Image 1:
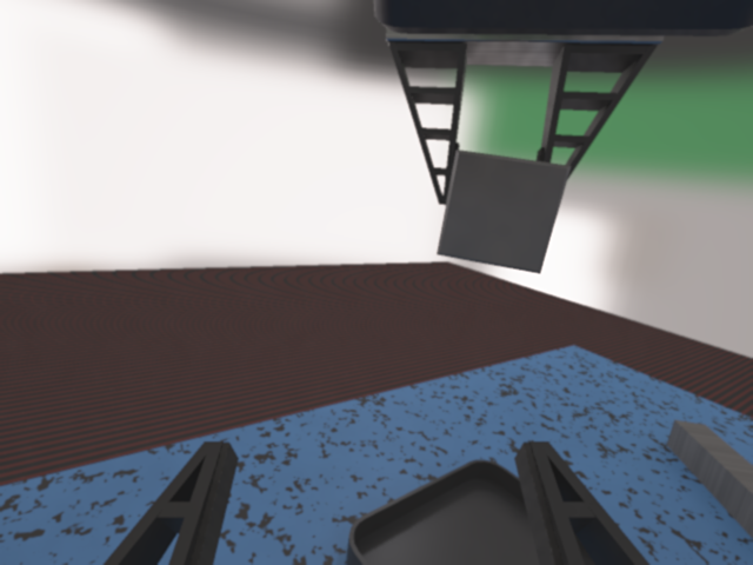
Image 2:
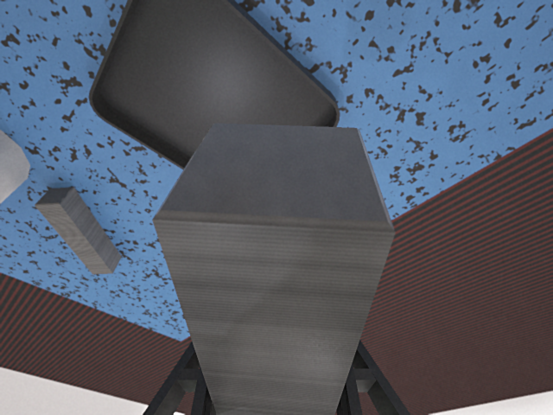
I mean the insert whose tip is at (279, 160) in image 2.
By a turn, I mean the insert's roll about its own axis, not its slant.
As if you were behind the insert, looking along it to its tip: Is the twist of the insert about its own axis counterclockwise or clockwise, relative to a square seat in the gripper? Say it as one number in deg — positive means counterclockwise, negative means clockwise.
+4
